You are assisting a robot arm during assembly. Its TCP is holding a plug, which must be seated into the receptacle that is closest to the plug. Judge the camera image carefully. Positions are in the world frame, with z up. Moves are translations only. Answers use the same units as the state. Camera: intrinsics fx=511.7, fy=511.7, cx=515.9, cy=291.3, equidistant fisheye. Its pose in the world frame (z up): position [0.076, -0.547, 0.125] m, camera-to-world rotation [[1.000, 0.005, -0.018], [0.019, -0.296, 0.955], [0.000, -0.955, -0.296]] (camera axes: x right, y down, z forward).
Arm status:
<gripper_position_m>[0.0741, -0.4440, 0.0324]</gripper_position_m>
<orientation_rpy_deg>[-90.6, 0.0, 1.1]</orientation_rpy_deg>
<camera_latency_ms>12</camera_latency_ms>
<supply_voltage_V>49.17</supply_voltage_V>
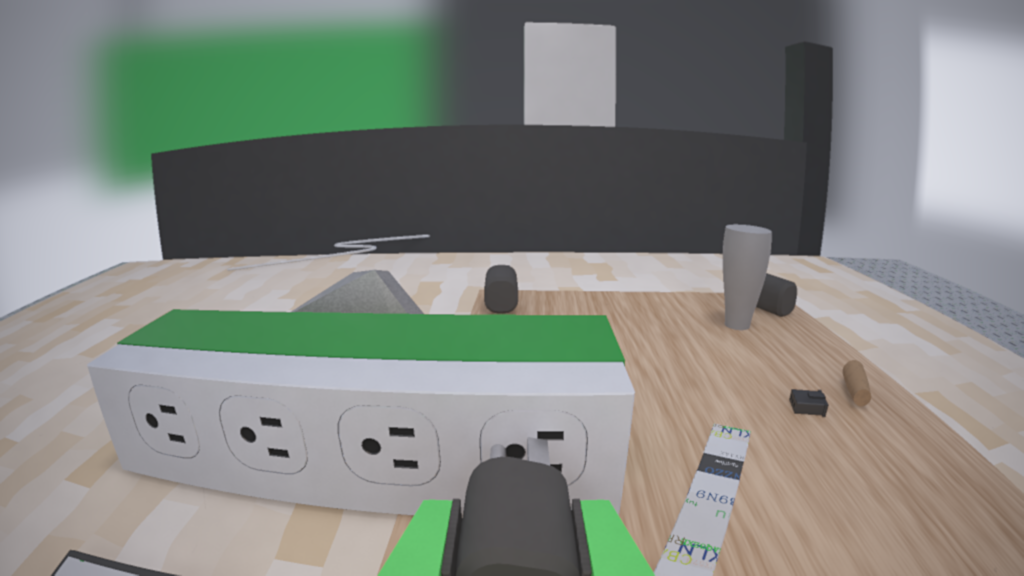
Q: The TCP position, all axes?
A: [0.0741, -0.4440, 0.0324]
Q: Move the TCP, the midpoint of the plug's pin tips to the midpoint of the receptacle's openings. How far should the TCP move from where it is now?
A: [0.0054, 0.0004, 0.0000]
